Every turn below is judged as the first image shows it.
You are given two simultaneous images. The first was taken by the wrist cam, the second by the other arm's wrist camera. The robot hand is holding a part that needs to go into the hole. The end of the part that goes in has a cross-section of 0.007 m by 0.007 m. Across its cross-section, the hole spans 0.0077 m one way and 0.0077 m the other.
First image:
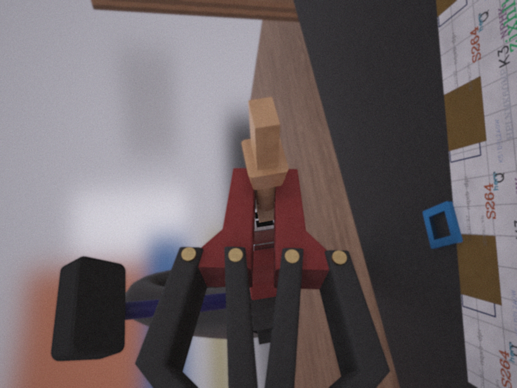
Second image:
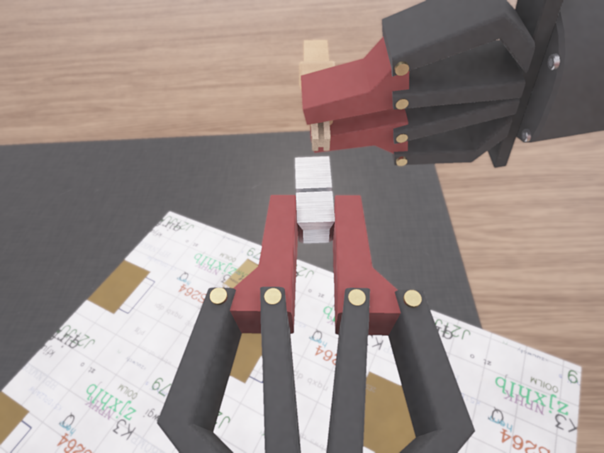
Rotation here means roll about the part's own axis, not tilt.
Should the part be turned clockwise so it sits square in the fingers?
yes
